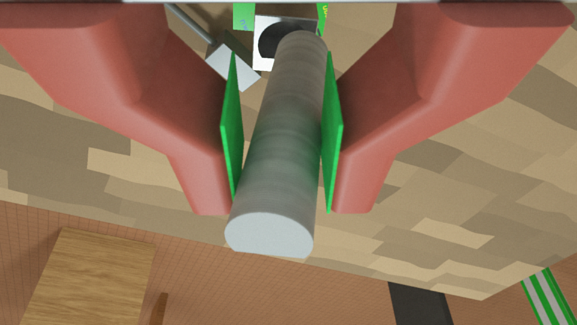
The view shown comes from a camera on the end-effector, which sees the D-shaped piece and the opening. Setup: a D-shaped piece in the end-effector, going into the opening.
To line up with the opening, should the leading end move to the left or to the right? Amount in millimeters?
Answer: Left, 6 mm
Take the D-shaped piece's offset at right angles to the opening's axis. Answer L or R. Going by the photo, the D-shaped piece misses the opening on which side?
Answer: R
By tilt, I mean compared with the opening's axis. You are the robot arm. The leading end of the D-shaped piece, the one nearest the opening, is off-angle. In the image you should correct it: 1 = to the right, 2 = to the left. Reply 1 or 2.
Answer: 2
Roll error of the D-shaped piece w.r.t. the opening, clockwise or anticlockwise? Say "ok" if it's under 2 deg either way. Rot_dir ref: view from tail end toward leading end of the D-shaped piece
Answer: Anticlockwise
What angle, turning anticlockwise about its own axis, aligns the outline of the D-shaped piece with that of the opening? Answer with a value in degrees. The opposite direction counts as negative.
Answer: -5
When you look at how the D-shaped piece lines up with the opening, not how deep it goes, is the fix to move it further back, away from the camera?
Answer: No
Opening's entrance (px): [283, 46]
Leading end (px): [302, 55]
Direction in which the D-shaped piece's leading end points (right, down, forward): [0.12, -0.69, 0.71]
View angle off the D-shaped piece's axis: 29 deg
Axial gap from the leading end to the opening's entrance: 4 mm
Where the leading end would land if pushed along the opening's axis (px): [301, 48]
